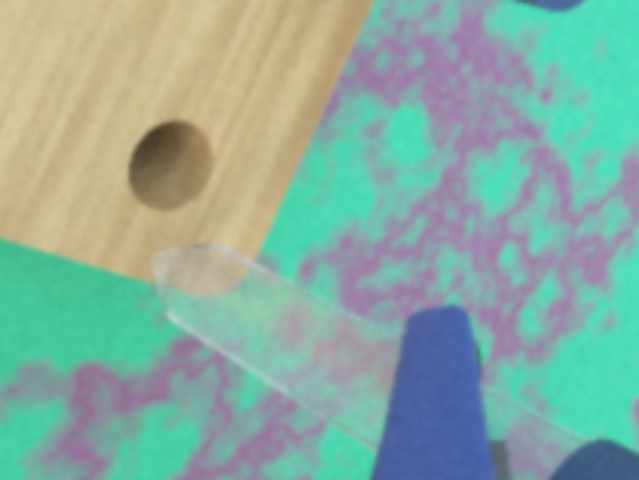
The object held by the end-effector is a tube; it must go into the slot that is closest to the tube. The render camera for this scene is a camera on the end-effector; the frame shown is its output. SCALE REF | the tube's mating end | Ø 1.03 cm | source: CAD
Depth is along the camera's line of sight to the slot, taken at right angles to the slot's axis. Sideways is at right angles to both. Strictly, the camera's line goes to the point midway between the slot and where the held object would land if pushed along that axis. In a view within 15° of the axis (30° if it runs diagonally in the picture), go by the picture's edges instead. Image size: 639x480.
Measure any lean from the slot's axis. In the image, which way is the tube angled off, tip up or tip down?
Tip down
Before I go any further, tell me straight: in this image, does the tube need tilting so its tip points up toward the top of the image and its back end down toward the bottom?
Yes
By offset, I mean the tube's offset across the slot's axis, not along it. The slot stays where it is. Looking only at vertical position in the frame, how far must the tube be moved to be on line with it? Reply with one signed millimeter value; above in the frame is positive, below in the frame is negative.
+10 mm
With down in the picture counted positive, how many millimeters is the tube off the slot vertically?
10 mm
